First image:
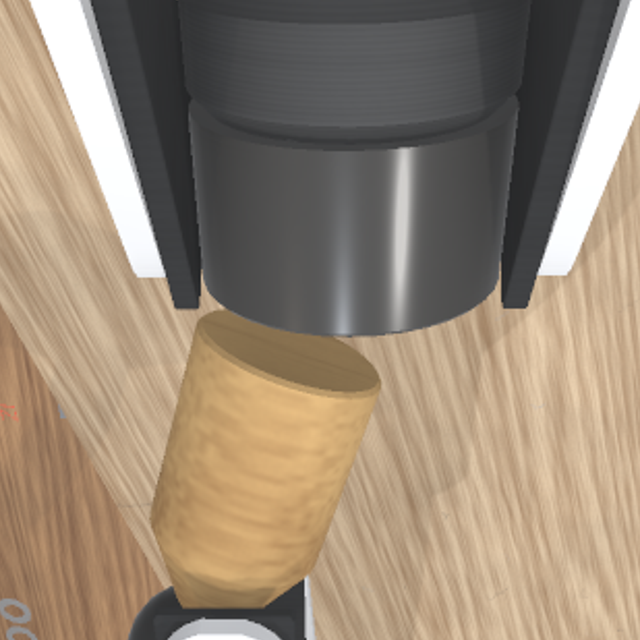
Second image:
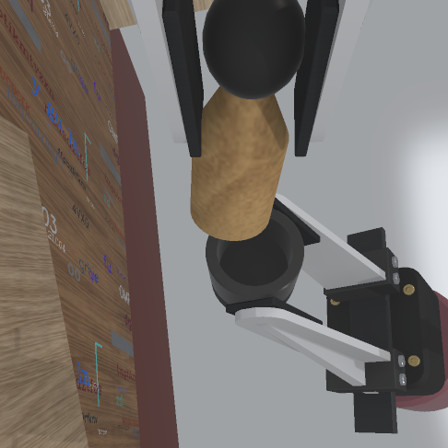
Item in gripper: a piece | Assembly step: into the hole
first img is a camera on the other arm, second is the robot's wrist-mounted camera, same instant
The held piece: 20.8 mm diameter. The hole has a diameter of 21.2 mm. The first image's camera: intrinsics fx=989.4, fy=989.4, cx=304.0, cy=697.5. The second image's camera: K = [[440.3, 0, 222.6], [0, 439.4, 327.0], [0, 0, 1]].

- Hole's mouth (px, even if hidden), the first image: [350, 274]
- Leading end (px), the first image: [292, 348]
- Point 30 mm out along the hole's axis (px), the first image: [347, 536]
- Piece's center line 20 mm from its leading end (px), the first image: [242, 510]
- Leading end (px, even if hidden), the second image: [230, 212]
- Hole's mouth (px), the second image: [254, 250]
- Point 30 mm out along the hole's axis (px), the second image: [257, 194]
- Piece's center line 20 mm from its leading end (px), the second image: [239, 145]
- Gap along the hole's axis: 10 mm
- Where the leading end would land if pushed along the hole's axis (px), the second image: [231, 229]
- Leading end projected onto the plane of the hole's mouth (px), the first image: [289, 248]

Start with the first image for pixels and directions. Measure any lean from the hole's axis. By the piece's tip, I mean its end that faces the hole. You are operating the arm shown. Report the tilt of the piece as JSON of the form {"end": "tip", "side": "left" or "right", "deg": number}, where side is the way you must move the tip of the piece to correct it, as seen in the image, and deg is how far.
{"end": "tip", "side": "left", "deg": 18.7}

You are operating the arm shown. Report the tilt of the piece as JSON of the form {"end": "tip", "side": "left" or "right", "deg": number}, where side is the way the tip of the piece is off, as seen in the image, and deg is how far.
{"end": "tip", "side": "right", "deg": 18.7}

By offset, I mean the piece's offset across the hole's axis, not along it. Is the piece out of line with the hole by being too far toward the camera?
No

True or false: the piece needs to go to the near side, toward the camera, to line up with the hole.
True

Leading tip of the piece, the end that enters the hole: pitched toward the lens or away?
Away

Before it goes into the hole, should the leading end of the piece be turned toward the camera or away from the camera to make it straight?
toward

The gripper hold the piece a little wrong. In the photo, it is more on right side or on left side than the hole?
Left side

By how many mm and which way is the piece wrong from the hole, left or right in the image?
6 mm left

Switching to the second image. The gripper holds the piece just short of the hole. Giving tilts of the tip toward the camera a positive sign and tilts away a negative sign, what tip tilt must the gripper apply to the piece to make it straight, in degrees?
-18.5°

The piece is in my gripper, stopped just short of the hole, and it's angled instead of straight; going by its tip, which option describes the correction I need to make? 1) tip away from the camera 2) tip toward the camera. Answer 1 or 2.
1
